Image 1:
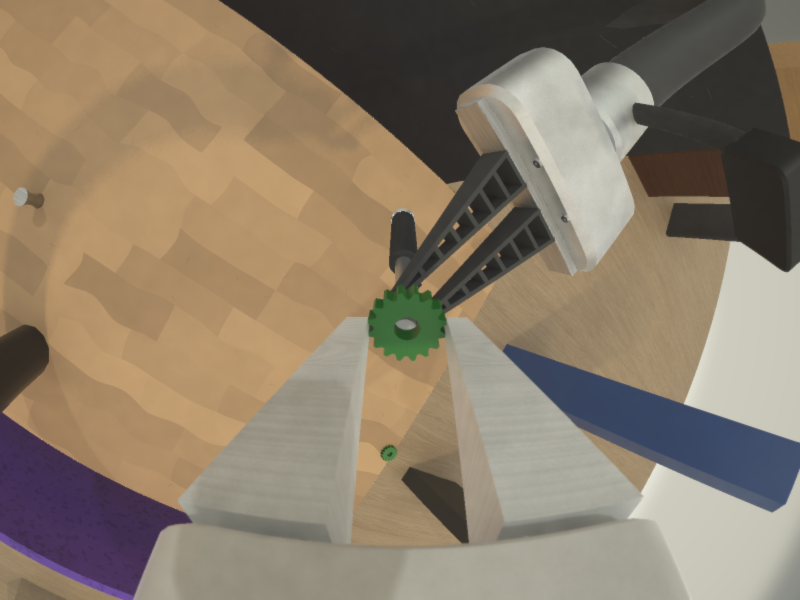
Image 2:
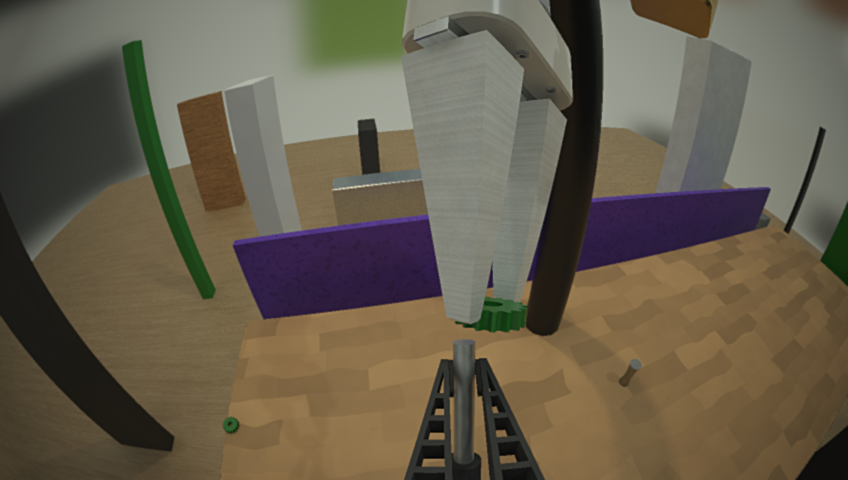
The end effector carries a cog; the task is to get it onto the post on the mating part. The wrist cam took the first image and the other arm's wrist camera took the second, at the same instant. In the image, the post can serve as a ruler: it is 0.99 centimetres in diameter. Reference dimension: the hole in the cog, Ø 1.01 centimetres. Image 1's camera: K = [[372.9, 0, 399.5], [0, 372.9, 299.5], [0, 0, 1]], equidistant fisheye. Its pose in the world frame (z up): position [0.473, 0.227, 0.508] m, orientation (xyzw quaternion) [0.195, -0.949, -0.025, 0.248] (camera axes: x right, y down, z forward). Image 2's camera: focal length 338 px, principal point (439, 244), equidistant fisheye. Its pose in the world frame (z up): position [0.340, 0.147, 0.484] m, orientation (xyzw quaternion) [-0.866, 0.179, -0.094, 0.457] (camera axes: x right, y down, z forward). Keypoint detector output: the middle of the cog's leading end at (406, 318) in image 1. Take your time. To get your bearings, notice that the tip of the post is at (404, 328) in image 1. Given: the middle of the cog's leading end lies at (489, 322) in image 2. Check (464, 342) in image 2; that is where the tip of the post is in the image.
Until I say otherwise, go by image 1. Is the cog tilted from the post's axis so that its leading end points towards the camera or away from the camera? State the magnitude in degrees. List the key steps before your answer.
Leading end at (406, 318)
10 mm back along its center line: (407, 332)
If it were straight, that would be at (407, 334)
The difference has a component of 2.1 px towards the camera
At about 2.11 px/mm, that's 2.1 / 2.11 = 1.0 mm
Its tail end leans asin(1.0 / 10) = 6° that way, so its leading end points away from the camera
Answer: away, 6°

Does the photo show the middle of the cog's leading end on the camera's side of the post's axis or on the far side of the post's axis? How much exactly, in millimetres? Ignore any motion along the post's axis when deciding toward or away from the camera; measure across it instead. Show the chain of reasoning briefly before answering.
Image 1: leading end at (406, 318), post at (404, 328)
Image 2: leading end at (489, 322), post at (464, 342)
Let g be the gap along the axis, d the offset away from image 1's camera, and s the offset to the right in image 1
s ≈ 0.9 mm
In image 1 it looks -3.9 mm out along the axis: 0.6 g + 0.8 d = -3.9
In image 2 it looks 8.1 mm out along the axis: 0.96 g + 0.14 d - 0.23 s = 8.1
Solving: g = 10.5 mm, d = -12.8 mm
Answer: camera's side, 12.8 mm

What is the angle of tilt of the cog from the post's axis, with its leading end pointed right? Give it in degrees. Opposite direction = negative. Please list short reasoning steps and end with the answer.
Leading end at (406, 318)
10 mm back along its center line: (407, 332)
If it were straight, that would be at (407, 334)
The difference has a component of 0.1 px right
At about 2.66 px/mm, that's 0.1 / 2.66 = 0.0 mm
Its tail end leans asin(0.0 / 10) = 0° that way
Answer: 0

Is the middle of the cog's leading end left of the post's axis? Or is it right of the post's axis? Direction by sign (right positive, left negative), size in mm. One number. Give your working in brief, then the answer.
Leading end at (406, 318), post at (404, 328)
Gap along the axis ≈ 10.4 mm
Pushed straight on, it lands at (406, 304)
Its miss has a component of 2.1 px right
Scale that way ≈ 2.32 px/mm
Offset = 2.1 / 2.32 = 0.9 mm
Answer: +0.9

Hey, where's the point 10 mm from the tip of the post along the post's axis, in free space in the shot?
(405, 342)

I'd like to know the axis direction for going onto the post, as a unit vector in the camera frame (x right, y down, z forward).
[0.00, -0.54, 0.84]

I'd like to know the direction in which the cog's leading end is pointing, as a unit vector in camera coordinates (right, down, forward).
[0.00, -0.45, 0.89]

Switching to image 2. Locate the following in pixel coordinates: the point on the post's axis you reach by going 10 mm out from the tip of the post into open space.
(463, 320)

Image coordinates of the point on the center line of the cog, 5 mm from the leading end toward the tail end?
(490, 310)

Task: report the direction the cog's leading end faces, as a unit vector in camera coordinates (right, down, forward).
[-0.06, 1.00, 0.04]

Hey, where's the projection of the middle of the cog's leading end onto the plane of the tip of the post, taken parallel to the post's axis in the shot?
(489, 346)

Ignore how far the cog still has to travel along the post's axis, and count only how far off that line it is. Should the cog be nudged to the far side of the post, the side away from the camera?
Yes

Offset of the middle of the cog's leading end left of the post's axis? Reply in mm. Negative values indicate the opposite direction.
-10.7

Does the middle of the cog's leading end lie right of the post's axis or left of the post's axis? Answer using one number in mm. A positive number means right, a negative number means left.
+10.7
